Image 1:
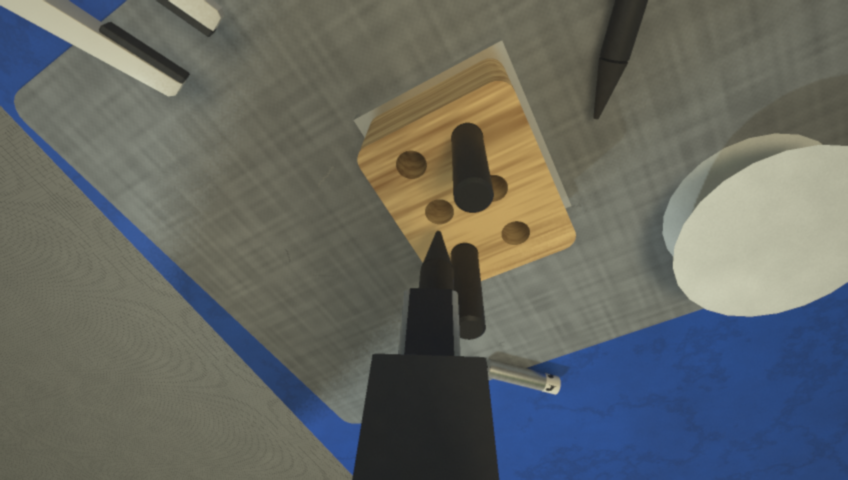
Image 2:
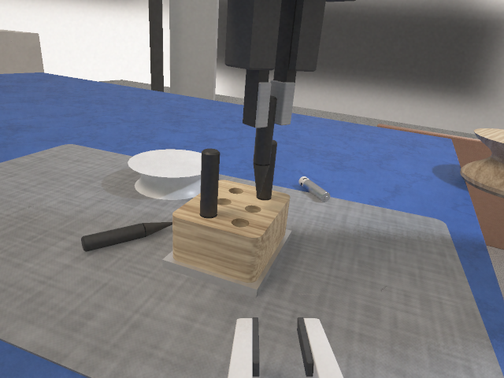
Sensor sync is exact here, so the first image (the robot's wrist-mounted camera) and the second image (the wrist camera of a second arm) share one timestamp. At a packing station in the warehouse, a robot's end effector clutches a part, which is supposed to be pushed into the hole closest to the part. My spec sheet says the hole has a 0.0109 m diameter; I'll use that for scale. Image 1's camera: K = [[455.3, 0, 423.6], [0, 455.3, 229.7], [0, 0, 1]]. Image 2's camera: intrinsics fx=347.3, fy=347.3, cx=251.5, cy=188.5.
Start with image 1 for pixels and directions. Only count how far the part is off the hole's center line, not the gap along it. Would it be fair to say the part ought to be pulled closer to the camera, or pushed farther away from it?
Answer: pulled

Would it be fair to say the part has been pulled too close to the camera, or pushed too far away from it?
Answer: pushed

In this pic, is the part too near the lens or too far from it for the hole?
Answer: Too far
